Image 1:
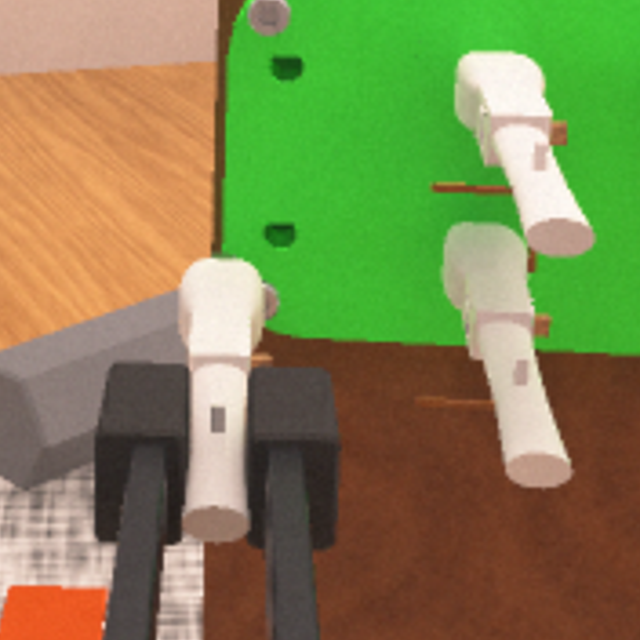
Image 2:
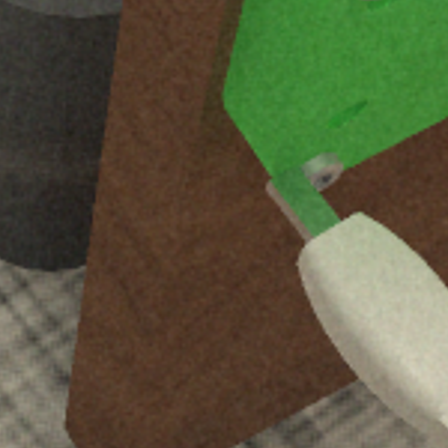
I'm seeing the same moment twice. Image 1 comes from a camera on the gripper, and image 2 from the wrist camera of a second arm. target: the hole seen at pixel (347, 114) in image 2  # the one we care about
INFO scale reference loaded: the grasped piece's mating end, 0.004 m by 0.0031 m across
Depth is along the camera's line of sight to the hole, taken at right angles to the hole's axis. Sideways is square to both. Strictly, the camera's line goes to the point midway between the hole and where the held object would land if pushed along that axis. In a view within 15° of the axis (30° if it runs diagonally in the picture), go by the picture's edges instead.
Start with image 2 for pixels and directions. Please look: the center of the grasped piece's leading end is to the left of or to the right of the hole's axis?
Left
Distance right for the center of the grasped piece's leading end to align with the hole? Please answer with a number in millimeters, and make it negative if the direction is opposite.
8.8
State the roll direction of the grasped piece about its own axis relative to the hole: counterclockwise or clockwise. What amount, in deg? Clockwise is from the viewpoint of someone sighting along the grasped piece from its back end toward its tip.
Unclear from this view: somewhere between 9° clockwise and 22° counterclockwise. I'd look again from closer, or from another side.
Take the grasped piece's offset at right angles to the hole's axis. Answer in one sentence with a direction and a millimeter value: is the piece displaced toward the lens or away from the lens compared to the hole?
It is displaced 0.9 mm away from the lens.
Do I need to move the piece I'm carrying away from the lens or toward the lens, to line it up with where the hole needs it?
I need to move it toward the lens.
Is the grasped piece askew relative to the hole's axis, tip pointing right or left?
Left
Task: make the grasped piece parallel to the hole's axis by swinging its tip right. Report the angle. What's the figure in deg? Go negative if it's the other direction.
3
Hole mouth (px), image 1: (280, 233)
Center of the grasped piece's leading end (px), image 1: (222, 260)
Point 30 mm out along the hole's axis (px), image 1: (271, 310)
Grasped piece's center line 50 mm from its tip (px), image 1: (218, 407)
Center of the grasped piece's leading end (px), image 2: (281, 177)
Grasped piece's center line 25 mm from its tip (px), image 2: (438, 379)
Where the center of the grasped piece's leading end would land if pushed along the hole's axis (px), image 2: (274, 166)
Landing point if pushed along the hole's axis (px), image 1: (223, 257)
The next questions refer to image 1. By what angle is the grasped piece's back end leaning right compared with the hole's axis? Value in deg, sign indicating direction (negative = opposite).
3
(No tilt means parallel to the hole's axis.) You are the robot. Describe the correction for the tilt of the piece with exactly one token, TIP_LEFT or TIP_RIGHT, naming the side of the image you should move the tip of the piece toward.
TIP_RIGHT
